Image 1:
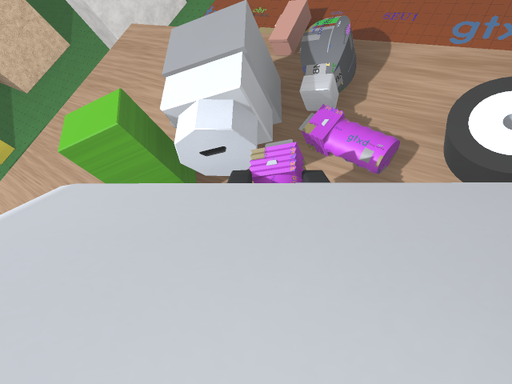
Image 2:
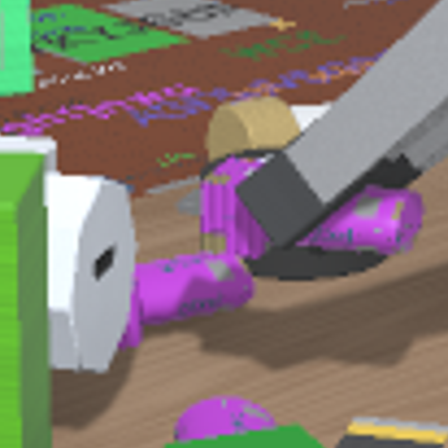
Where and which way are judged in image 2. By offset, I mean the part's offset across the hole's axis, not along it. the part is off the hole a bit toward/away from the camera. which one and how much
away, 34 mm
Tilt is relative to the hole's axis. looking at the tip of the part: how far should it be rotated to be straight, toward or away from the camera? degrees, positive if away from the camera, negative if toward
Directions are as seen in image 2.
-3°
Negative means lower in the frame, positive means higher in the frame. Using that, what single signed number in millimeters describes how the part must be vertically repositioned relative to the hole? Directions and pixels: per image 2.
-15 mm
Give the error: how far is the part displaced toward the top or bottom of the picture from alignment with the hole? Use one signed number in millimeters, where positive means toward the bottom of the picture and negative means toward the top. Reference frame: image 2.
-15 mm
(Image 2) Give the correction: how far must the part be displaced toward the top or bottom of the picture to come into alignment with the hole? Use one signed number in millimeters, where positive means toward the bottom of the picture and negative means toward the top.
+15 mm
